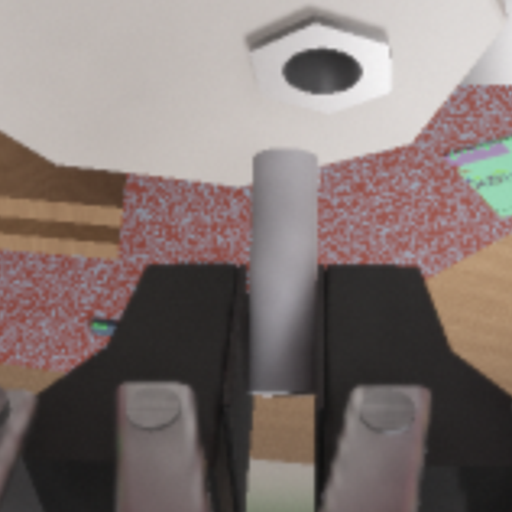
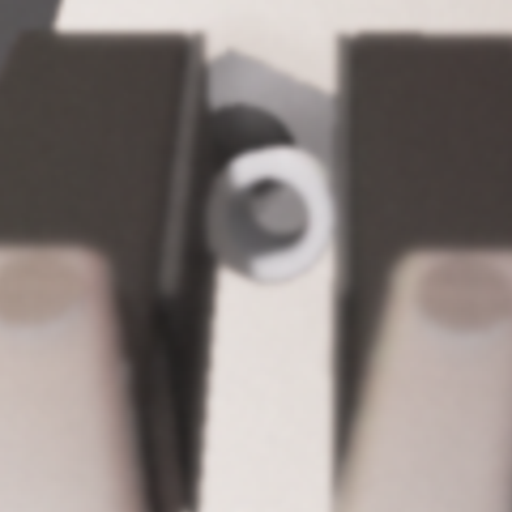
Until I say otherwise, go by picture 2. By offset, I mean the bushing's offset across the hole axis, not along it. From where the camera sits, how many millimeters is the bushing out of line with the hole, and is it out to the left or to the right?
4 mm, to the right
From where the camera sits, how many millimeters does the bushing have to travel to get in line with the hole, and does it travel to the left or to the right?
4 mm, to the left
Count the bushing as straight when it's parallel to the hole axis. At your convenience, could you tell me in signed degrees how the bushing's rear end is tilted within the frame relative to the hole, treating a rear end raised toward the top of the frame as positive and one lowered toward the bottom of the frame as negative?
+12°
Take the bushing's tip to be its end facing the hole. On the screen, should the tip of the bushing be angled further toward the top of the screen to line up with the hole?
Yes
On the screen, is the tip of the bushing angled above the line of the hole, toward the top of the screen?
No
